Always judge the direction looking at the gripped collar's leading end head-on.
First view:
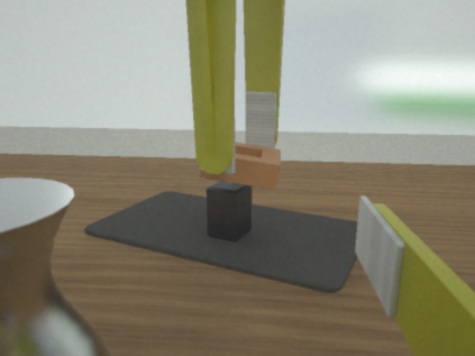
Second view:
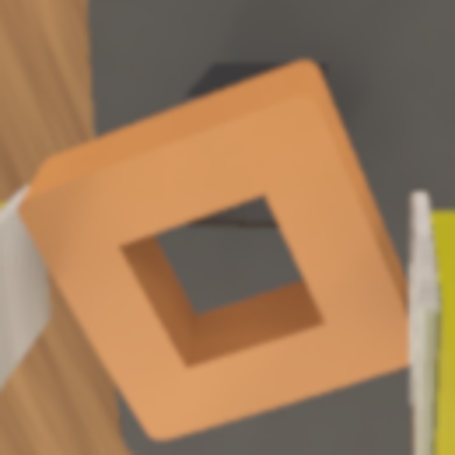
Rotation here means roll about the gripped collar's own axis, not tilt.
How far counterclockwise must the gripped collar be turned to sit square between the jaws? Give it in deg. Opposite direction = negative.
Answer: 21
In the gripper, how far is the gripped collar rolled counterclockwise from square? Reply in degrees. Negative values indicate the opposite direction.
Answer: -21
